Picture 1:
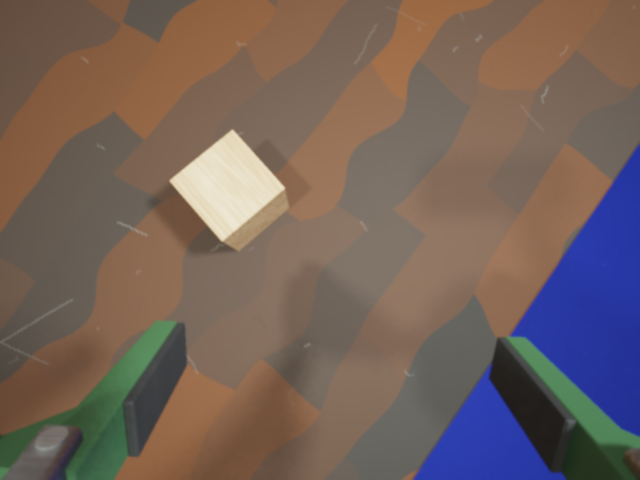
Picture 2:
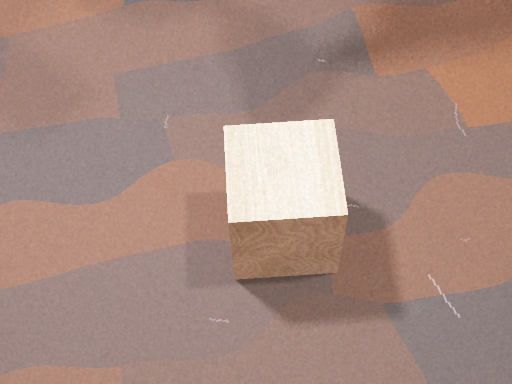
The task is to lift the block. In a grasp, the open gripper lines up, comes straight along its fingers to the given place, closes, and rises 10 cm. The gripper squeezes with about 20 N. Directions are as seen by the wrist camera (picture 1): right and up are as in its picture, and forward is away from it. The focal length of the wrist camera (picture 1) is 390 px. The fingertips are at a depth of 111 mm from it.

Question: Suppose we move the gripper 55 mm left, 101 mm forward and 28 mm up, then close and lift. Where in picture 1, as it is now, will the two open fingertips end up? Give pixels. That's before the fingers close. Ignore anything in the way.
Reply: [148, 242] and [309, 250]

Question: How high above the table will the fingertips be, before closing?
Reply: 26 mm

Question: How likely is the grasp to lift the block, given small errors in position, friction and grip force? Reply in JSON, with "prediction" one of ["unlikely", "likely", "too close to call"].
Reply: {"prediction": "unlikely"}

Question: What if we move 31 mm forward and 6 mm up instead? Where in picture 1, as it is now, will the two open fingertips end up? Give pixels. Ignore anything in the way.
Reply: [215, 304] and [454, 315]

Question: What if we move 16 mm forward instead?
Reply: [203, 329] and [471, 342]
